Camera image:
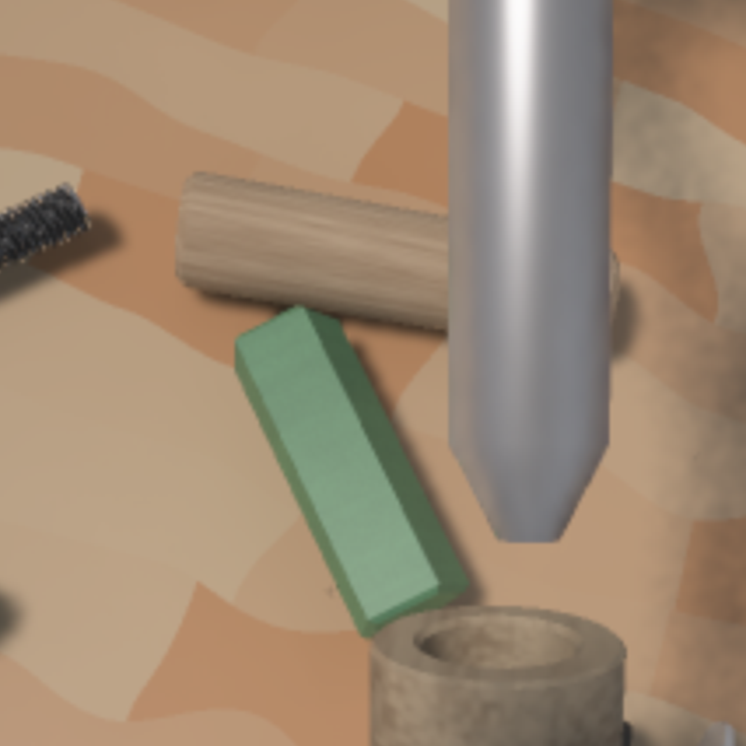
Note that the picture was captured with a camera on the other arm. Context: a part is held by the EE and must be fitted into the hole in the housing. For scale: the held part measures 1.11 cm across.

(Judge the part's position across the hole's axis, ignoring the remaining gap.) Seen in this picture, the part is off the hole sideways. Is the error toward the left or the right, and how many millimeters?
Toward the right, 2 mm
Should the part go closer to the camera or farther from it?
Farther
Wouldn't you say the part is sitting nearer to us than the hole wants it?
Yes
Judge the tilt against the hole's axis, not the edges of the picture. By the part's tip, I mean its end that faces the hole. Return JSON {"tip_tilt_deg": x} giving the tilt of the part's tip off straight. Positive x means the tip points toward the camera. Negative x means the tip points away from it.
{"tip_tilt_deg": 10.3}
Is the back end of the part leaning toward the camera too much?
No
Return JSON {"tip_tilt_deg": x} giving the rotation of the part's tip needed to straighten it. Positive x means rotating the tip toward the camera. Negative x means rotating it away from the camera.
{"tip_tilt_deg": -10.3}
